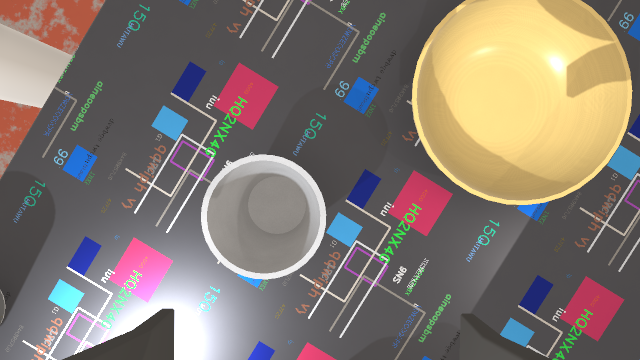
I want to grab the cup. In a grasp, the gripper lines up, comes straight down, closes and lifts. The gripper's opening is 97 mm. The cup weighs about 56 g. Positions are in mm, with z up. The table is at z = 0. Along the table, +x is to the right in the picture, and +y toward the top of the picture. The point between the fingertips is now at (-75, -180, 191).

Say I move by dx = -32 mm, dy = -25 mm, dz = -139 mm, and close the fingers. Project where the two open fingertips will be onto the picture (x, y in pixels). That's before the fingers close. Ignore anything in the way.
(197, 290) and (343, 293)

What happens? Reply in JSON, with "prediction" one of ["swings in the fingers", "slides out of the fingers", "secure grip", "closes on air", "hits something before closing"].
{"prediction": "closes on air"}

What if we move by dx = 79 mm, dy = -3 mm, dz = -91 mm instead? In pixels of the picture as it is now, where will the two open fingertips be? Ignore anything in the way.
(373, 276) and (549, 279)

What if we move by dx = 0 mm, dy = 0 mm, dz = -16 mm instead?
(188, 319) and (446, 324)

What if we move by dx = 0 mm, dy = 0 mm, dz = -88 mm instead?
(228, 272) and (407, 275)

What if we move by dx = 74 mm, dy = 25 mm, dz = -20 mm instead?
(385, 252) and (637, 256)
